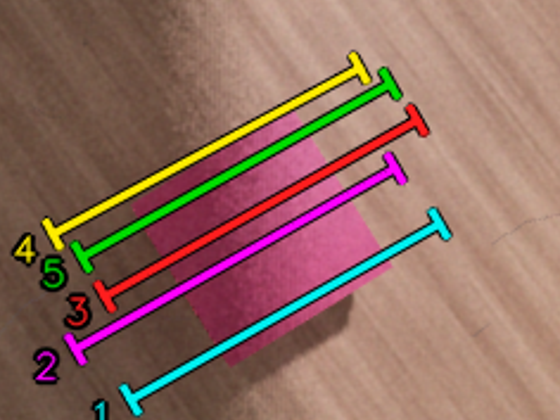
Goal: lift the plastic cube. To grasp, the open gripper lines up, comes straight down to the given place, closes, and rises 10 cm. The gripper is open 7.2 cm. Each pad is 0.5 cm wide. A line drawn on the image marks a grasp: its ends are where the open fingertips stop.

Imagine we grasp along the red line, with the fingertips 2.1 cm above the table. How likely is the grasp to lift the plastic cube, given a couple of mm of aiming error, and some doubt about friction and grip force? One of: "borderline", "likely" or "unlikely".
likely
